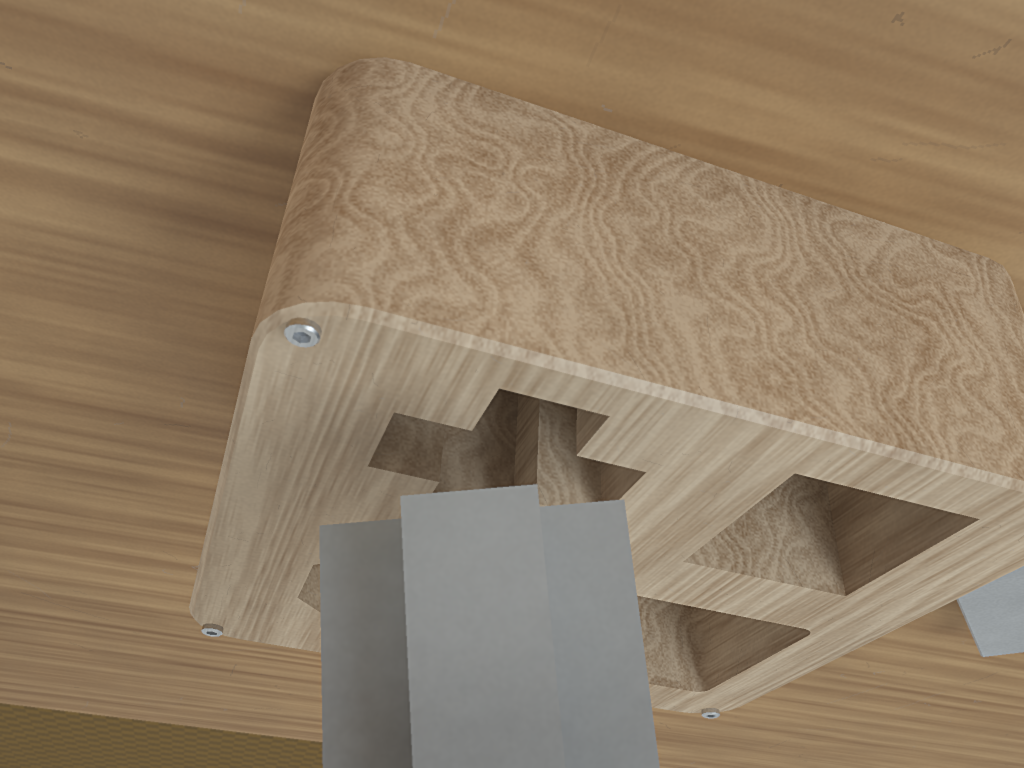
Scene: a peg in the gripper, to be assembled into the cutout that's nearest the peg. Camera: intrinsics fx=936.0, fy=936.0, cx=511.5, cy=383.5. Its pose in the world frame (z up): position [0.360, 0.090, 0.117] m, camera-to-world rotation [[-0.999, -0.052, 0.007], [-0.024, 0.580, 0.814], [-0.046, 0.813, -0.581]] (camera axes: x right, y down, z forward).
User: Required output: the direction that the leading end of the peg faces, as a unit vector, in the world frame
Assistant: [0.14, -0.25, -0.96]
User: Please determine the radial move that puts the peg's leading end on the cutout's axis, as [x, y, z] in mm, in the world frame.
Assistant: [-3.4, 8.6, 0.0]
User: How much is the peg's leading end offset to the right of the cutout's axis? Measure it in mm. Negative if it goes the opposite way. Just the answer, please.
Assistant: -3.6
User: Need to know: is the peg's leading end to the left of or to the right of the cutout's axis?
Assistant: left
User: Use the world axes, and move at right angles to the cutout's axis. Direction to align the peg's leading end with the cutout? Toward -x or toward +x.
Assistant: -x
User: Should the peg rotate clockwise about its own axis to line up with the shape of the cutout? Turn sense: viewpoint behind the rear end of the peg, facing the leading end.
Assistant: yes
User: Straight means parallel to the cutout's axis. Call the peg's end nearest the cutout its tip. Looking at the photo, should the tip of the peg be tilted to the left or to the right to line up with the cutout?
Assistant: To the right.
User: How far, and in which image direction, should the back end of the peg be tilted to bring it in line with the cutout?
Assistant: 8° to the left
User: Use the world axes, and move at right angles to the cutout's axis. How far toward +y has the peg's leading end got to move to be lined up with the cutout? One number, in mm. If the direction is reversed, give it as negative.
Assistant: 8.6
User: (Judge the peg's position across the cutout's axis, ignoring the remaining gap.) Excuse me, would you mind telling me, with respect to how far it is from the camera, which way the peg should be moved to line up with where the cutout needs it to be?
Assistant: Farther from the camera
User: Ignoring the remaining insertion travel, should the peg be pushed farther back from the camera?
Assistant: Yes.
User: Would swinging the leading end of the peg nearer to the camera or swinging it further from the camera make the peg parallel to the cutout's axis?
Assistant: further
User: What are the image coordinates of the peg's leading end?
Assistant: [474, 525]
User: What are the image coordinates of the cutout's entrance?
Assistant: [505, 469]
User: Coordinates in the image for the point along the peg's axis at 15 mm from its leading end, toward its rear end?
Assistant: [483, 648]
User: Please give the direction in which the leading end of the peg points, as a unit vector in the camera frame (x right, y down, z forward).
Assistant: [-0.09, -0.93, 0.35]
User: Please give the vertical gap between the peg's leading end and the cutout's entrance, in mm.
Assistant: 13.4
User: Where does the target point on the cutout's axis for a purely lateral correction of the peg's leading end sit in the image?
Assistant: [500, 556]
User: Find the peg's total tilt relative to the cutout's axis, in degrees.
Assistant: 17
